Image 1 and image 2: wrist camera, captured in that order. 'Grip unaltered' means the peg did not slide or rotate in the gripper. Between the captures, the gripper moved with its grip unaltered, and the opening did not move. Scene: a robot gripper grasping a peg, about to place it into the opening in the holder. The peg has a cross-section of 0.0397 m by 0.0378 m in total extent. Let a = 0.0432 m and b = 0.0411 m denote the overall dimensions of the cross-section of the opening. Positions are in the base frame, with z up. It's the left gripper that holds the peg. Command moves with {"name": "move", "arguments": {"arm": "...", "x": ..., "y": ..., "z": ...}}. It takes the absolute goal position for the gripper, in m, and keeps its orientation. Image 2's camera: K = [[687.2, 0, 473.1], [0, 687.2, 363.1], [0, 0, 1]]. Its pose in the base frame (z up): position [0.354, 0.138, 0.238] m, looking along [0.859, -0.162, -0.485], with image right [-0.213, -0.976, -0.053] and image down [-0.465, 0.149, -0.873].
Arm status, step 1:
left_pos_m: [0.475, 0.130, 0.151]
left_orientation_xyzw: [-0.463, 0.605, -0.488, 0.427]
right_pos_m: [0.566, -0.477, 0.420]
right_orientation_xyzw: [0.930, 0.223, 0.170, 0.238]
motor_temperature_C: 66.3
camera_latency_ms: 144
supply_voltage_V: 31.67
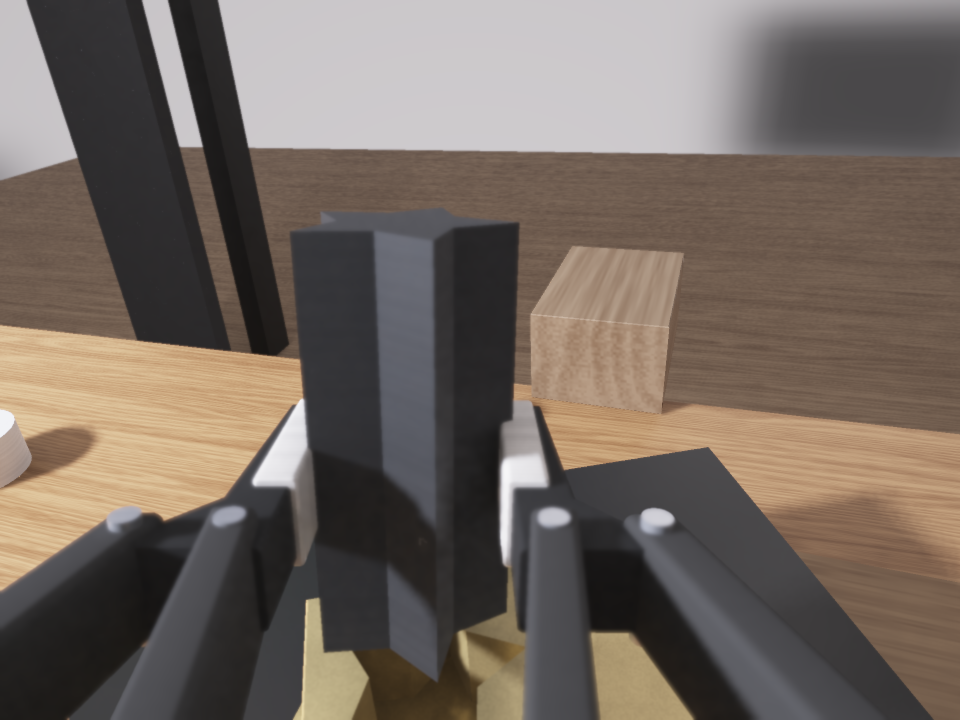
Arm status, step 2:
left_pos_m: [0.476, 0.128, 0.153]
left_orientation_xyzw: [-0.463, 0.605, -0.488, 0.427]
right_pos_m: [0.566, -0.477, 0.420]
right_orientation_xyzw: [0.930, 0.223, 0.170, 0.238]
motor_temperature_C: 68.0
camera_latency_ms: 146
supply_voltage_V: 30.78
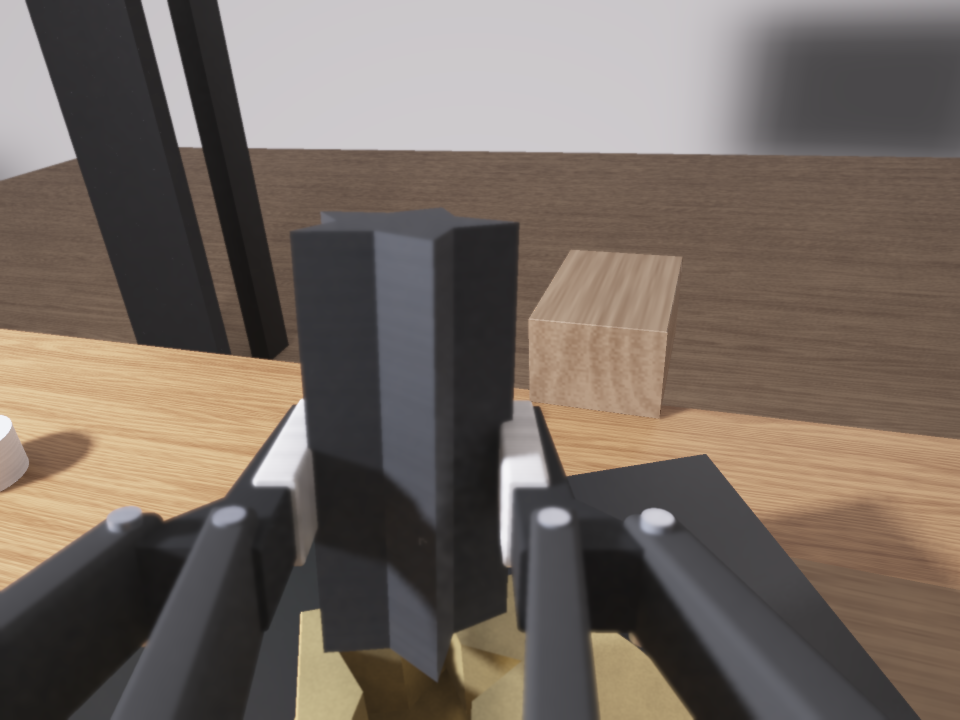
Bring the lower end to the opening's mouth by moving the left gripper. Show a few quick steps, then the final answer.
Now at [0.476, 0.128, 0.153]
Move by [-0.008, 0.000, -0.012]
x: 0.476 - 0.008 = 0.468
y: 0.128 + 0.000 = 0.128
z: 0.153 - 0.012 = 0.141
Answer: {"name": "move", "arguments": {"arm": "left", "x": 0.468, "y": 0.128, "z": 0.141}}
